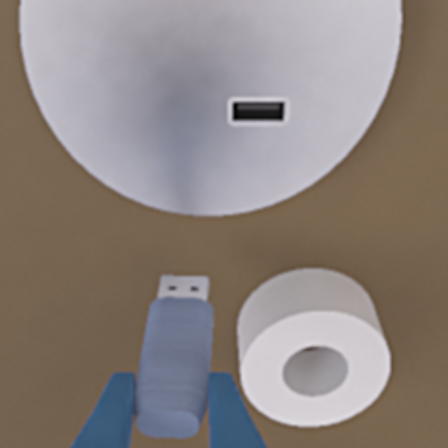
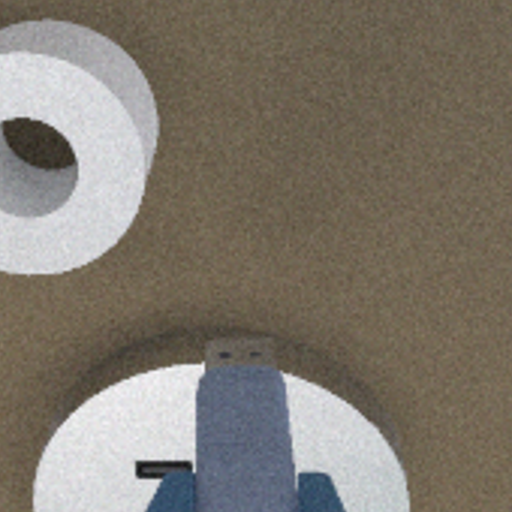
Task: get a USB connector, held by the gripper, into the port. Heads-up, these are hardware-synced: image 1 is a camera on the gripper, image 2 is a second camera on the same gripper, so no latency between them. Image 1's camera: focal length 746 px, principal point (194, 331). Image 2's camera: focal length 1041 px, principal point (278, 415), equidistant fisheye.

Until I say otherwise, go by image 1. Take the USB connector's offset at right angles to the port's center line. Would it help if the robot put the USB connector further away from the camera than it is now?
No
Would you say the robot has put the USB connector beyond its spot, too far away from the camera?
Yes
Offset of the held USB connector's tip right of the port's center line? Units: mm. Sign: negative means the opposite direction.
-20.2
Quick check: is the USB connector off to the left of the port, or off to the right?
It's off to the left.
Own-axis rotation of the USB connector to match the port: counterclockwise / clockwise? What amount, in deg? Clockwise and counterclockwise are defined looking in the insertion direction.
0°
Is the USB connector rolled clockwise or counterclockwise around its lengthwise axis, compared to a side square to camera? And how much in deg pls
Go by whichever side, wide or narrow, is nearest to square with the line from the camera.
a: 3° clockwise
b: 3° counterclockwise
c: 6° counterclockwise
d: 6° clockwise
c
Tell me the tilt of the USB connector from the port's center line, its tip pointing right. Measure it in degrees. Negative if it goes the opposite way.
3
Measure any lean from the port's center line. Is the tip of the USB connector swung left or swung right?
It's swung right.
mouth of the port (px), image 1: (258, 111)
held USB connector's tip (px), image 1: (185, 283)
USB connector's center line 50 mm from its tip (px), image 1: (167, 422)
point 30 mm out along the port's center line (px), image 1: (268, 164)
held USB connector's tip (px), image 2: (239, 348)
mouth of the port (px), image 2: (164, 470)
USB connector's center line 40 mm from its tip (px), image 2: (246, 492)
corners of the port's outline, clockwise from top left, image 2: (134, 460), (192, 461), (193, 478), (136, 478)
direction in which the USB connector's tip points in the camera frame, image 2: [-0.06, -0.58, 0.81]
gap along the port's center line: 13.5 mm
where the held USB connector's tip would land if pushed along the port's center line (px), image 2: (241, 310)
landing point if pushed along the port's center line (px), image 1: (185, 255)
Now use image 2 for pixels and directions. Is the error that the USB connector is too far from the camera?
No
